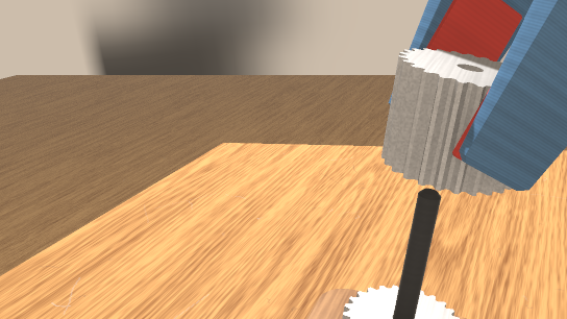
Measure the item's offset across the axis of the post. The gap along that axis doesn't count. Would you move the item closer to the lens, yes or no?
No
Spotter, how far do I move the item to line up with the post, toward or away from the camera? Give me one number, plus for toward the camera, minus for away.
-1.7 mm
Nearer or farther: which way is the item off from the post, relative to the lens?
Nearer
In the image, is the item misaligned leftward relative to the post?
No
